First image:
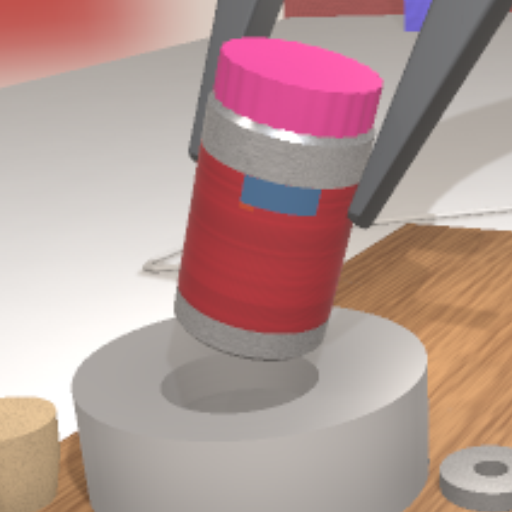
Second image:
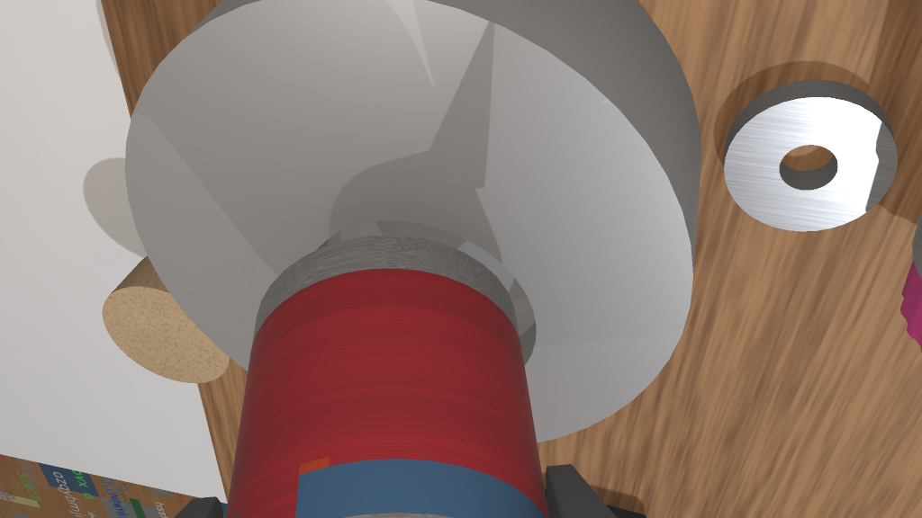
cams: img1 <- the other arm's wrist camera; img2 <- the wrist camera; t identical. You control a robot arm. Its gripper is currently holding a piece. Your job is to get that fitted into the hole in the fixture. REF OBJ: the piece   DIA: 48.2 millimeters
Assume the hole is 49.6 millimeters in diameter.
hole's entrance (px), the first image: (239, 379)
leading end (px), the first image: (248, 323)
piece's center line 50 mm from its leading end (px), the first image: (280, 173)
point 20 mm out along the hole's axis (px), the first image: (233, 319)
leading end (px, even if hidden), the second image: (387, 328)
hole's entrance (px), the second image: (417, 315)
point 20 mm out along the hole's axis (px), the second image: (389, 387)
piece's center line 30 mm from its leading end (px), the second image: (388, 459)
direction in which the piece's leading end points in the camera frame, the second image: [-0.07, -0.65, 0.75]
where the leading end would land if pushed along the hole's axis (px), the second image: (409, 277)
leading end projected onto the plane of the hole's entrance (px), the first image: (252, 367)
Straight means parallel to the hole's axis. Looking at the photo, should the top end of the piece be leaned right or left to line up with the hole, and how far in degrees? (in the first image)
Left, 15°
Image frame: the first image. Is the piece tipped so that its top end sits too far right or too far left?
right
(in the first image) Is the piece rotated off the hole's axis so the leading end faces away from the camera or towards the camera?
away
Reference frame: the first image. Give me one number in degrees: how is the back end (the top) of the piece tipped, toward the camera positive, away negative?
+9°
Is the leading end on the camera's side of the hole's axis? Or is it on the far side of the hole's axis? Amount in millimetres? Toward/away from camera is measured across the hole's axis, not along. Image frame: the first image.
far side, 9.6 mm
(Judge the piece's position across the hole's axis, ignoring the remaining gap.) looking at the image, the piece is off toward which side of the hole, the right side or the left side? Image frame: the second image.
the left side
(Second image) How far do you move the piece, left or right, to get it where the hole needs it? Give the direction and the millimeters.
4.5 mm right
